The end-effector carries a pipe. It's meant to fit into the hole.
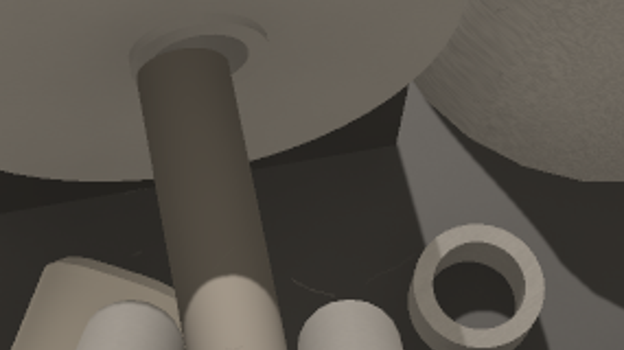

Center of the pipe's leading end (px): (182, 72)
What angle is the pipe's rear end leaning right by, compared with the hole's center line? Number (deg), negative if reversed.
0
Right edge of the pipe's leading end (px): (228, 63)
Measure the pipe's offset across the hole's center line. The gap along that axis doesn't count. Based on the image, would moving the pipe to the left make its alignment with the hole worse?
Yes
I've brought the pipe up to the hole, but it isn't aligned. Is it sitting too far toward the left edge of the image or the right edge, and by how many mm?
The left edge, 2.7 mm
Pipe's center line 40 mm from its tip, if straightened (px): (232, 333)
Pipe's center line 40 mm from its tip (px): (233, 333)
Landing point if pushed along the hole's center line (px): (180, 62)
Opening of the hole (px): (199, 61)
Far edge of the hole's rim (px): (204, 84)
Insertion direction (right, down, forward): [-0.19, -0.94, 0.29]
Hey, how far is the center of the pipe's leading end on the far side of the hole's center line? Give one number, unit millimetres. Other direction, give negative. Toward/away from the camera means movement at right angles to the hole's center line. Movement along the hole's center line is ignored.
-0.7
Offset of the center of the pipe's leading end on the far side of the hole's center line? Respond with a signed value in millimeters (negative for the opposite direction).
-0.7
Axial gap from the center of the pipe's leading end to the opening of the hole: 1.7 mm
